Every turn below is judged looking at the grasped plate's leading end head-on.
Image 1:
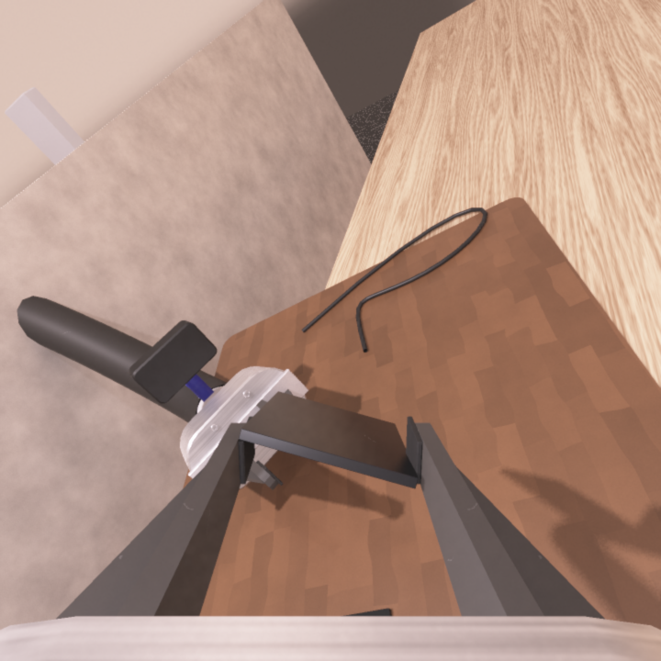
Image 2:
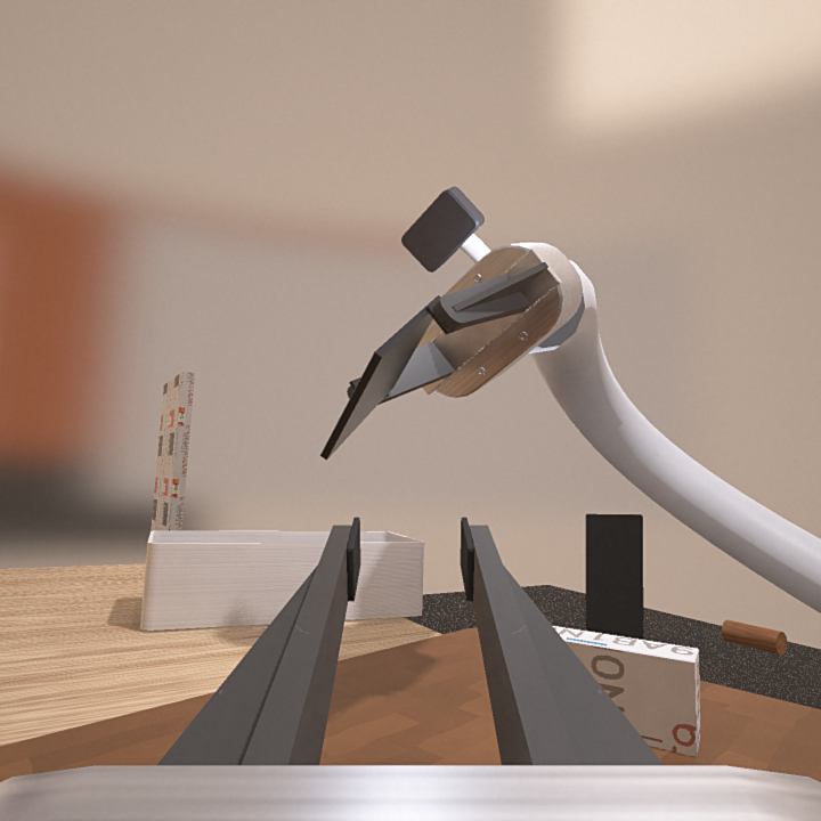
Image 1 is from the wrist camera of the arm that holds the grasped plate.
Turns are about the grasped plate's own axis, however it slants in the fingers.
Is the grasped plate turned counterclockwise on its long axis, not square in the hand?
Yes
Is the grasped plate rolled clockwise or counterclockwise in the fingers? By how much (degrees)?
Counterclockwise, 15.2°
